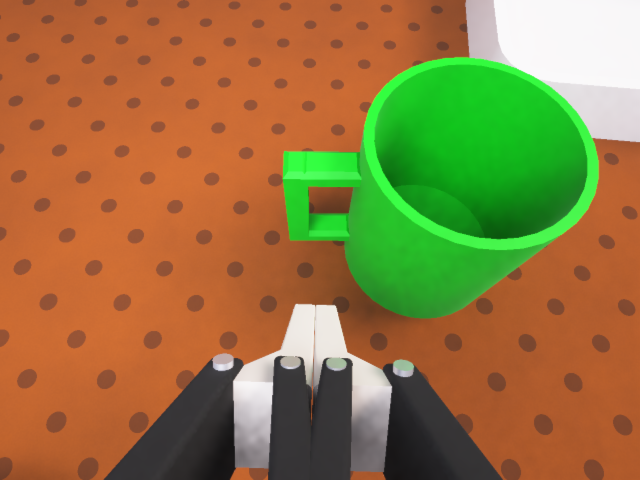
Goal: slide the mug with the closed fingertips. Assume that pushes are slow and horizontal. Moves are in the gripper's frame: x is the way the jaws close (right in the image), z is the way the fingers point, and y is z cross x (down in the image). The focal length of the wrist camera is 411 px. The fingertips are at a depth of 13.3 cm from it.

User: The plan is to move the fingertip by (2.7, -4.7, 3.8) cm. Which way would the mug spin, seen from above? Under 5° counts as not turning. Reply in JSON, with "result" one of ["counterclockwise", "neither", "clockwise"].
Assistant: {"result": "clockwise"}

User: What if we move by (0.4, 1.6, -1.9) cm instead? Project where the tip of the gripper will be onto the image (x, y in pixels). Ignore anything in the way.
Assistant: (325, 421)
